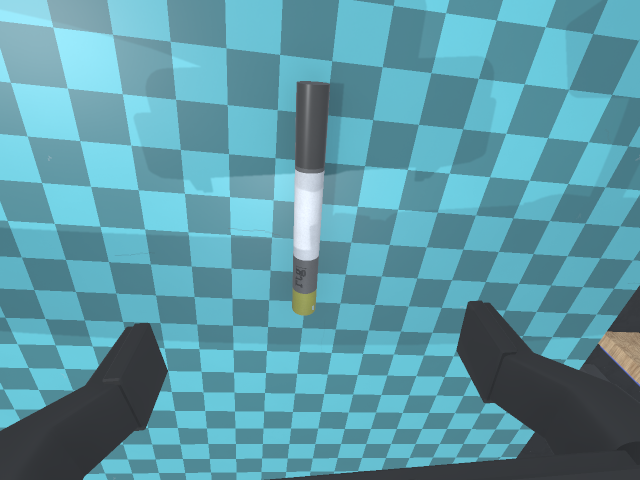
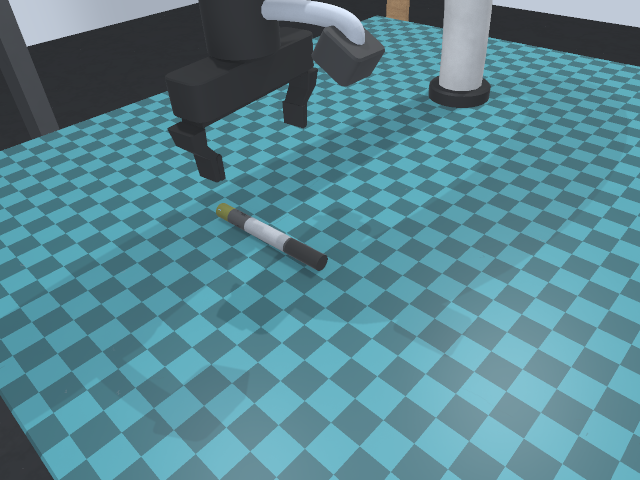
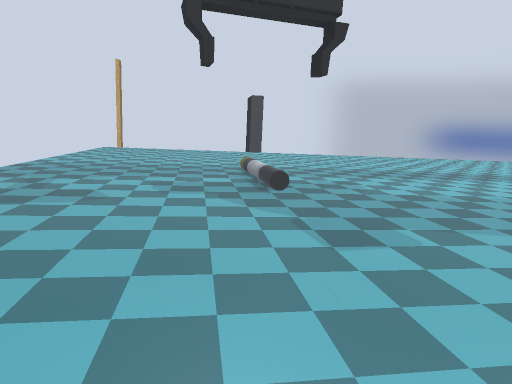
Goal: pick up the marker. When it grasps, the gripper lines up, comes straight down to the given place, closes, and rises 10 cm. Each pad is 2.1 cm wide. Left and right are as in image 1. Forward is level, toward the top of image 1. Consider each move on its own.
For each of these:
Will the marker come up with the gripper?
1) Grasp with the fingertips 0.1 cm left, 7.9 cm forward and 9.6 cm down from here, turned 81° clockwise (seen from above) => No.
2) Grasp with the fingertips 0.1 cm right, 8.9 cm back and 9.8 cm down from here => No.
